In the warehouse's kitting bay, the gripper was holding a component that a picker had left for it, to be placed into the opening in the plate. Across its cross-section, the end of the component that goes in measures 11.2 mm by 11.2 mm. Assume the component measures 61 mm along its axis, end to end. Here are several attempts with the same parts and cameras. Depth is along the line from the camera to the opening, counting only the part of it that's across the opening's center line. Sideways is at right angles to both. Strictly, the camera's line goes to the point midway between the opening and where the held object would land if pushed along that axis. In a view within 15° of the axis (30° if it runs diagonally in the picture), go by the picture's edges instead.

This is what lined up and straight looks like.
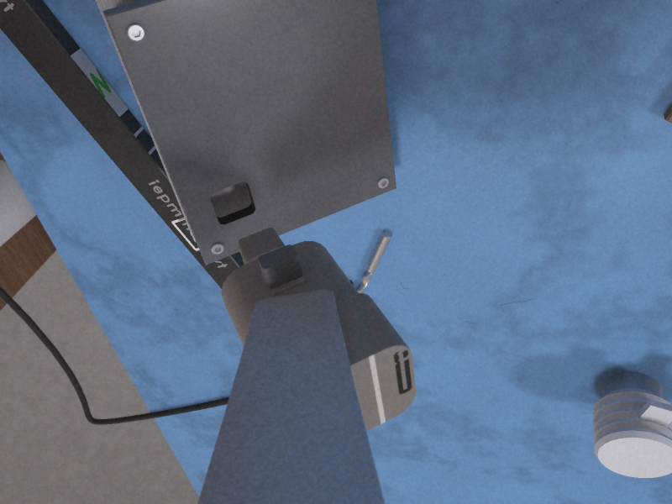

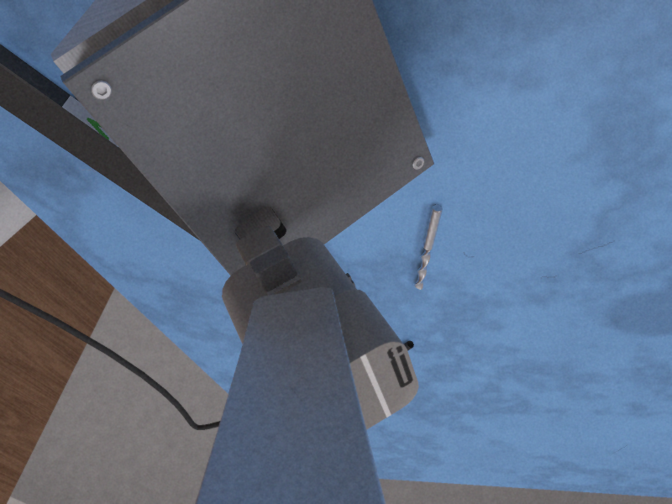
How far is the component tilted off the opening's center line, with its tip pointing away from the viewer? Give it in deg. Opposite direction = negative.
0
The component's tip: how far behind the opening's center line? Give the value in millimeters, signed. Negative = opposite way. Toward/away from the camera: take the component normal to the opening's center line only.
1
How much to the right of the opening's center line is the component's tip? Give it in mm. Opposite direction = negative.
-3

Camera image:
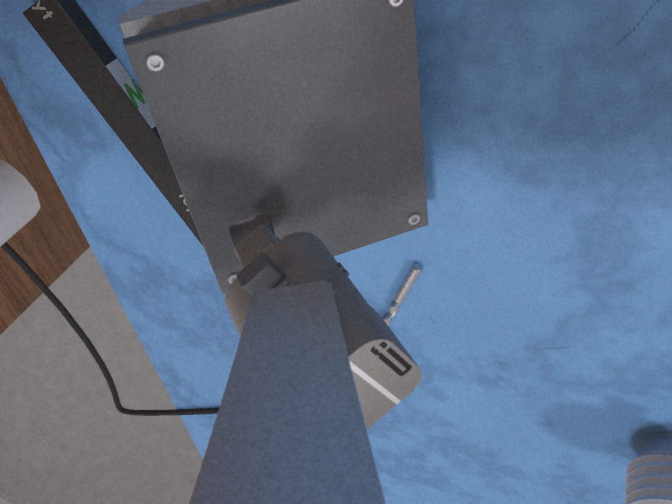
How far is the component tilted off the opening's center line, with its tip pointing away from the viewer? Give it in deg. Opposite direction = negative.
0
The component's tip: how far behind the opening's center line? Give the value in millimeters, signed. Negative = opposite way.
-5

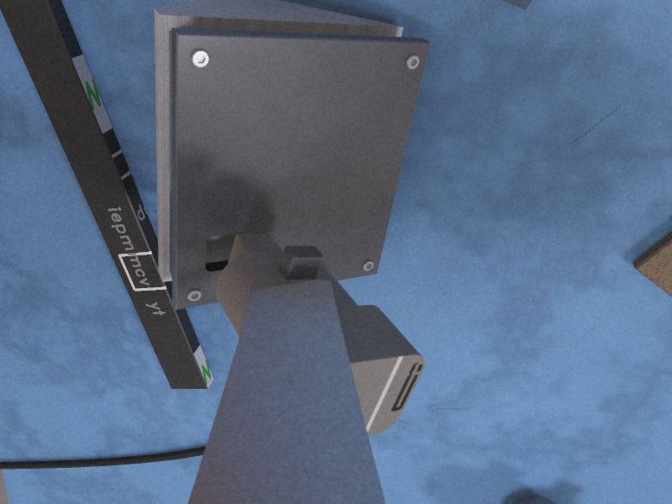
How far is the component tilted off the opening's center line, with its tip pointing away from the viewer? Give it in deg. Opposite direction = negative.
-1
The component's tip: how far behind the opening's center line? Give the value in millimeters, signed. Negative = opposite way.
-5
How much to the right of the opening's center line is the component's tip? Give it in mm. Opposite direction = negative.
6

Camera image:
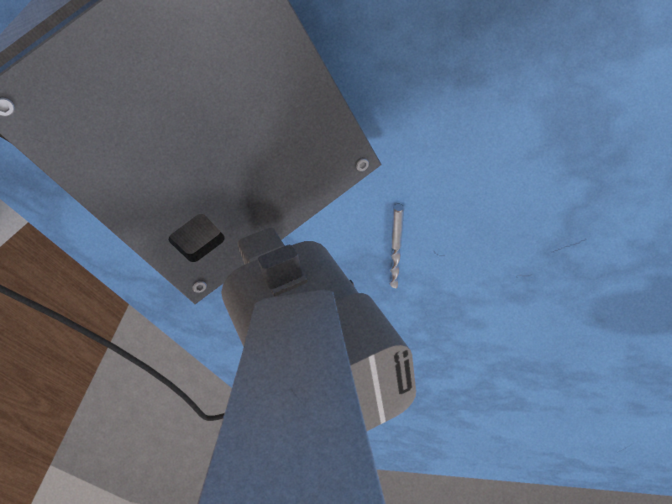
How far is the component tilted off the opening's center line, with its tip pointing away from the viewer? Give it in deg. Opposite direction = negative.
-1
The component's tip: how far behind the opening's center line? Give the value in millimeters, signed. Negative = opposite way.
5
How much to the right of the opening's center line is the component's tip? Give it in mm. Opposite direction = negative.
15

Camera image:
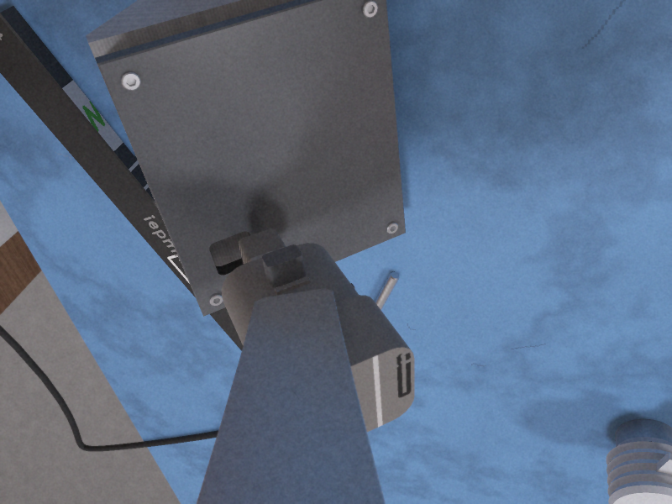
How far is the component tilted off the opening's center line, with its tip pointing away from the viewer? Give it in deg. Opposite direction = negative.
0
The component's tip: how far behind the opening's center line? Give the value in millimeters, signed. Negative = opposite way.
-3
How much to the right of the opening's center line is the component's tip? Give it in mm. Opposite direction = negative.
7

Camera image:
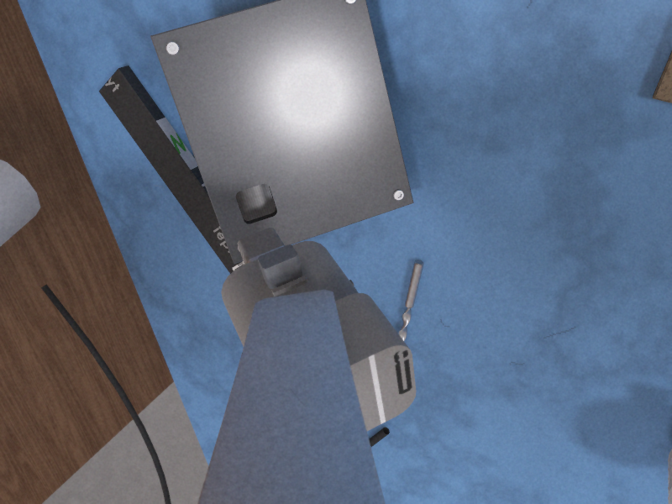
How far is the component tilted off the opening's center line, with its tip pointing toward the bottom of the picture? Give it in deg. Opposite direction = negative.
-17
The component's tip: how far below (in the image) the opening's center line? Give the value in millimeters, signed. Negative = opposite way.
1
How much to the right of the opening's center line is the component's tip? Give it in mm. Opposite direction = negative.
-4

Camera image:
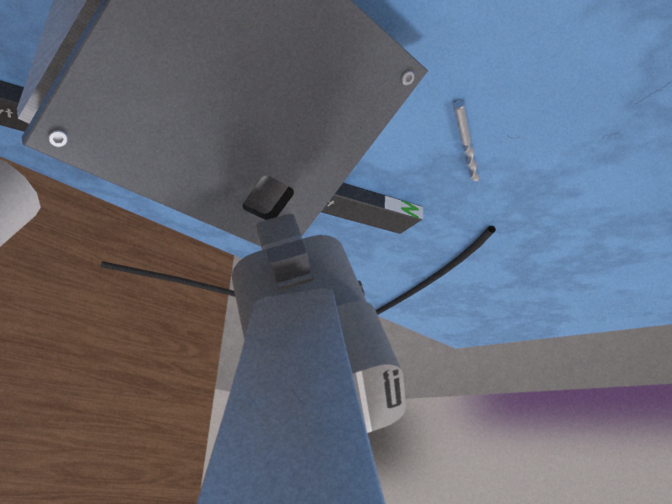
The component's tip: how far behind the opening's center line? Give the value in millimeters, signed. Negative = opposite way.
2
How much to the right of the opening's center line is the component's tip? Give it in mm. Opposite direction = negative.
-3
